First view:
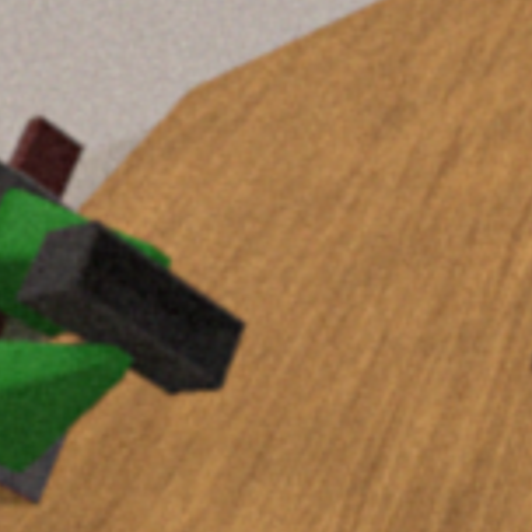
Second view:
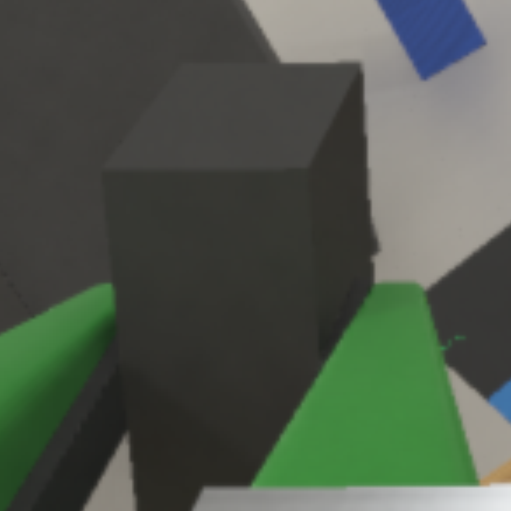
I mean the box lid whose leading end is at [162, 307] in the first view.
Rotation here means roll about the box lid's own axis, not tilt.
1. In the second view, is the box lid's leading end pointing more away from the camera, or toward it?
away
